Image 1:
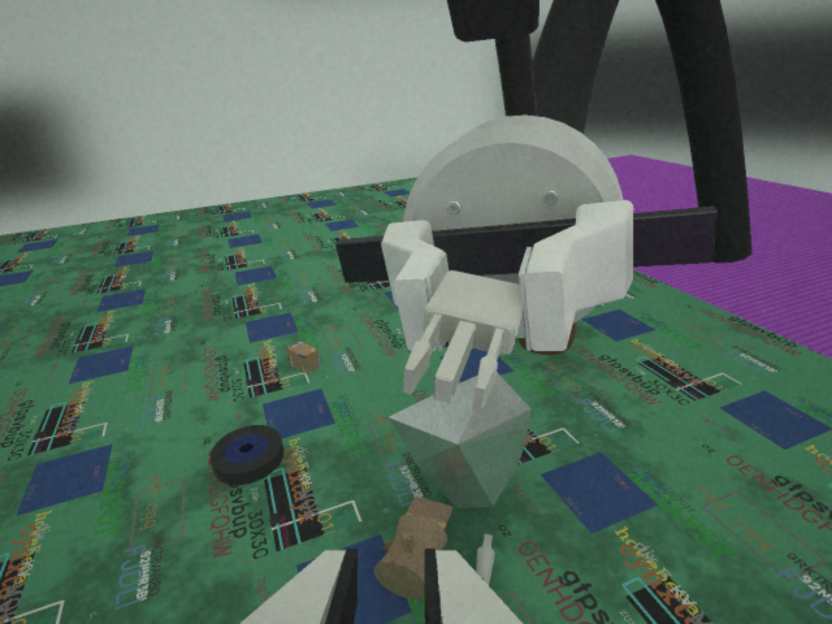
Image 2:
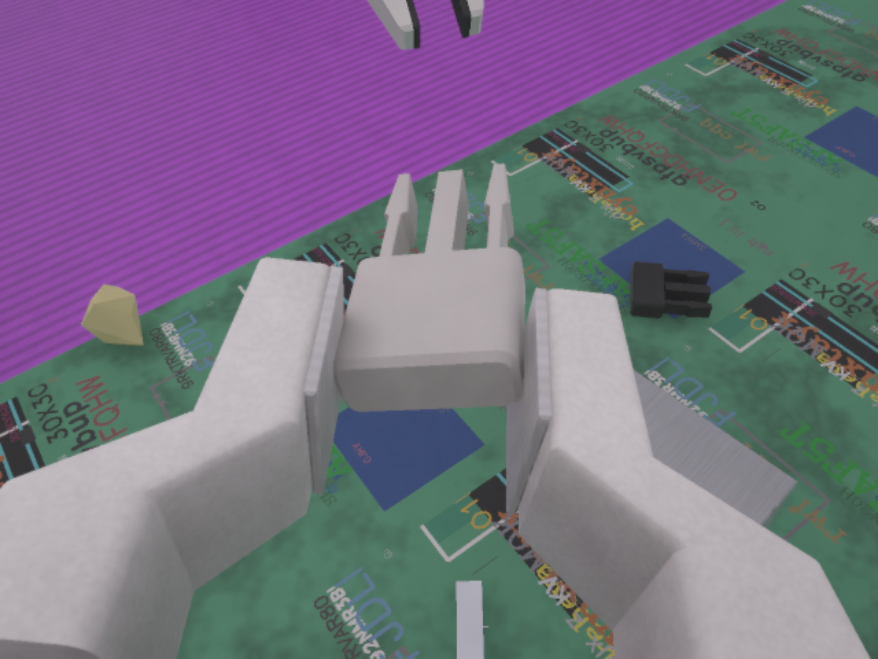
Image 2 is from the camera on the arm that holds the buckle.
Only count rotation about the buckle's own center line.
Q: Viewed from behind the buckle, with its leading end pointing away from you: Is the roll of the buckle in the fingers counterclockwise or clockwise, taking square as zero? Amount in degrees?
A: Counterclockwise, 15.5°
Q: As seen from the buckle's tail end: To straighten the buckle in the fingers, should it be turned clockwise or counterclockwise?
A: Clockwise
